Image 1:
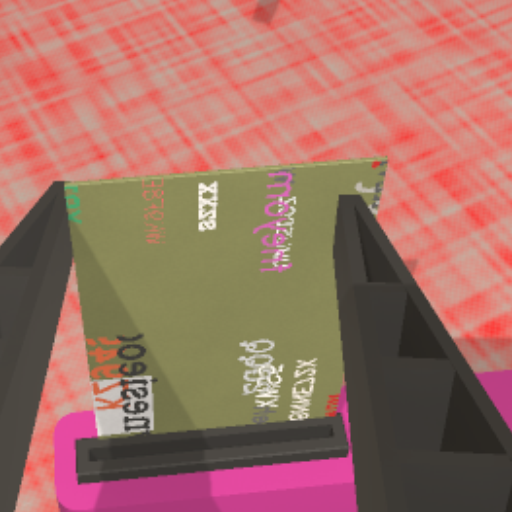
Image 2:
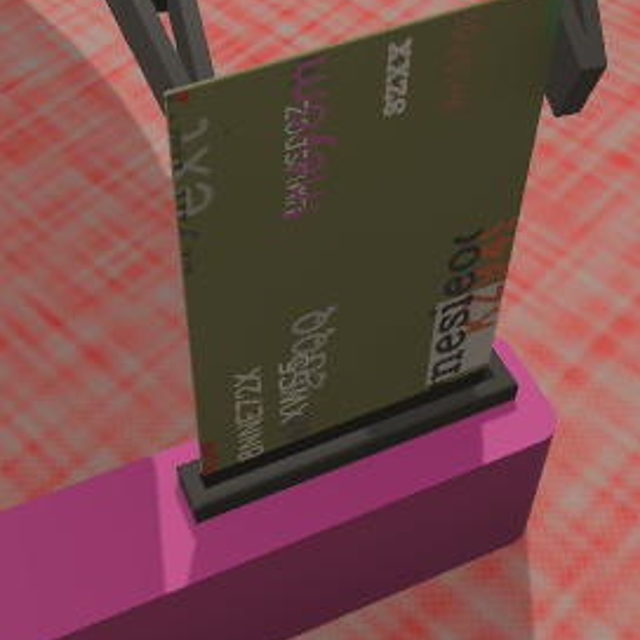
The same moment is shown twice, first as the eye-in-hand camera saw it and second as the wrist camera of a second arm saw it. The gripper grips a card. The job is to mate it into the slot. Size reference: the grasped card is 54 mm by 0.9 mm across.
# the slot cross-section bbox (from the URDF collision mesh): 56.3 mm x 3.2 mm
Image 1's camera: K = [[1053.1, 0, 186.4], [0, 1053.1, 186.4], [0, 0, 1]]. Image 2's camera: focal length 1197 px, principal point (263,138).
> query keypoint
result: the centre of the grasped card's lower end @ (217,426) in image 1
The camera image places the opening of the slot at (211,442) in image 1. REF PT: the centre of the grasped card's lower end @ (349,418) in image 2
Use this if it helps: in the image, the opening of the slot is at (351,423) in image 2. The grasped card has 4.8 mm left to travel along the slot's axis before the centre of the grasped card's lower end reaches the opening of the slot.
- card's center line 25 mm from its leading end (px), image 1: (219,367)
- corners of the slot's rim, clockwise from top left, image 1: (88,448), (331,424), (334,437), (88,461)
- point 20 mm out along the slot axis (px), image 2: (356,357)
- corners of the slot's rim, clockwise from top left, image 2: (198,473), (487,363), (496,377), (205,489)
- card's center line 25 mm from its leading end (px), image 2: (355,331)
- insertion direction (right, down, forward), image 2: [0.01, 0.71, 0.70]
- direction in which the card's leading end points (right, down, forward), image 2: [0.01, 0.71, 0.70]
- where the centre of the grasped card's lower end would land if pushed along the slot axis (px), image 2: (348,433)
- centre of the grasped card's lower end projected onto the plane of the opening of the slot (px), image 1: (217,436)
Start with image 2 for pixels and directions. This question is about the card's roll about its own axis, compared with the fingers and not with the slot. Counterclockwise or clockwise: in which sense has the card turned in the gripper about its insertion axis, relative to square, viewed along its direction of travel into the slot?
Counterclockwise
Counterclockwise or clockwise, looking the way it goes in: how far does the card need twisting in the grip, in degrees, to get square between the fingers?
clockwise, 9 degrees
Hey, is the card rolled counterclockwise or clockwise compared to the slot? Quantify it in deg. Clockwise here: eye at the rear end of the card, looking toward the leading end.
0 degrees
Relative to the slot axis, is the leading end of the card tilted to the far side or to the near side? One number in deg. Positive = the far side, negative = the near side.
0
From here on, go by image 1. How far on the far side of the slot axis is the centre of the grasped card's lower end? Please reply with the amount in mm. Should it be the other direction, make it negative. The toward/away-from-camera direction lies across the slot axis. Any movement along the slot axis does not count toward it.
2
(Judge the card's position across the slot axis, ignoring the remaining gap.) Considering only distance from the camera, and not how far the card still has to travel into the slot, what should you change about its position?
Move it closer to the camera
